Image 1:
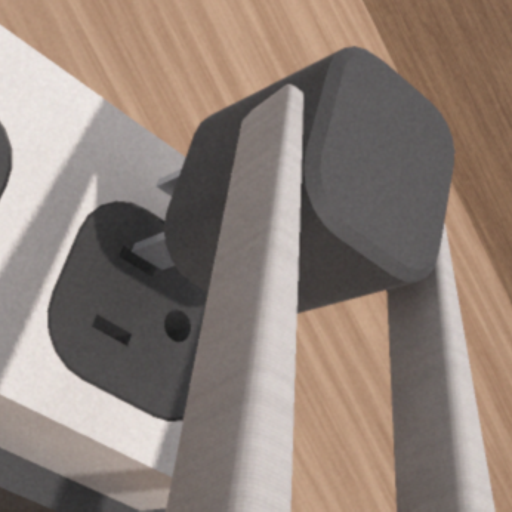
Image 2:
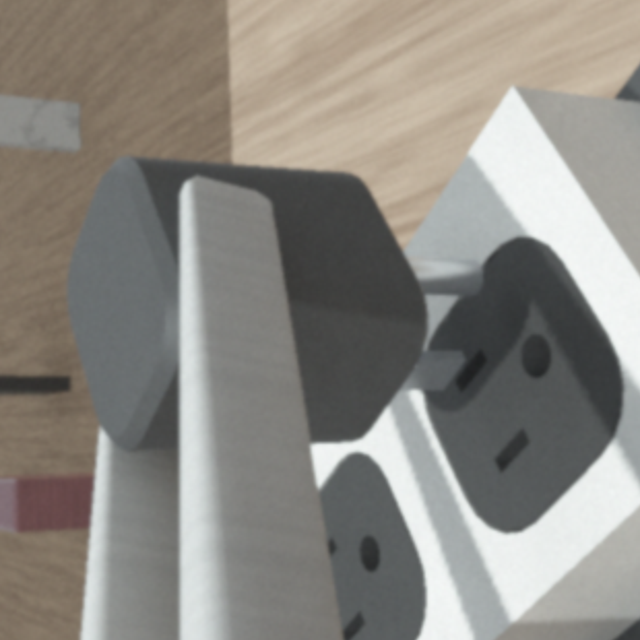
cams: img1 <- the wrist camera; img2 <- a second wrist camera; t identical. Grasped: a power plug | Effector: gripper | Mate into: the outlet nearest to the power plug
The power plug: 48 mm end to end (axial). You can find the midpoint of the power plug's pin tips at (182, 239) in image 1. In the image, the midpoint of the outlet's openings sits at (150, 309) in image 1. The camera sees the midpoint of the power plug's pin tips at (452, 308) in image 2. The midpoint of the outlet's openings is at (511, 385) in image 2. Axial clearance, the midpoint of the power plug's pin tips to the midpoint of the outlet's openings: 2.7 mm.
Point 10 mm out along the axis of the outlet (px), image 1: (187, 297)
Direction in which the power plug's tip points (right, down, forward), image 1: [-0.71, 0.28, 0.65]
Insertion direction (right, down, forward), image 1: [-0.71, 0.29, 0.64]
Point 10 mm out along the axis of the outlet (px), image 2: (446, 385)
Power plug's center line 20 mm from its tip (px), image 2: (322, 306)
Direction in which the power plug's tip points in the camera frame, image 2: [0.91, 0.02, 0.42]
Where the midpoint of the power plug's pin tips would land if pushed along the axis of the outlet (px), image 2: (469, 308)
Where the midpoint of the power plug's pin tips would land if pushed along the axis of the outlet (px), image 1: (173, 243)
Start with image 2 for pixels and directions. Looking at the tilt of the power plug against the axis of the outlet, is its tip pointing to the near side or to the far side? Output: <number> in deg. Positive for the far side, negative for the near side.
0
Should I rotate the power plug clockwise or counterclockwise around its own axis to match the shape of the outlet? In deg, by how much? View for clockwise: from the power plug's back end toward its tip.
1° clockwise
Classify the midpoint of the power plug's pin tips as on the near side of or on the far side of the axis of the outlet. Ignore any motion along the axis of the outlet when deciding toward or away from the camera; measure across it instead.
Far side
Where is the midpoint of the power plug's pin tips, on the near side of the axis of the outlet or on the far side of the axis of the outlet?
Far side
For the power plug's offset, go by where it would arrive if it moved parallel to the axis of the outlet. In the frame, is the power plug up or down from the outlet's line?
It's up from the line in the frame.
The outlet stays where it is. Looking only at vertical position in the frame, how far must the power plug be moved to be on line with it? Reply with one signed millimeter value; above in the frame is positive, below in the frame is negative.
-9.8 mm
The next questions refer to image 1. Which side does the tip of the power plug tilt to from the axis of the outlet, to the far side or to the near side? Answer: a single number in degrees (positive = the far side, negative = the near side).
+1
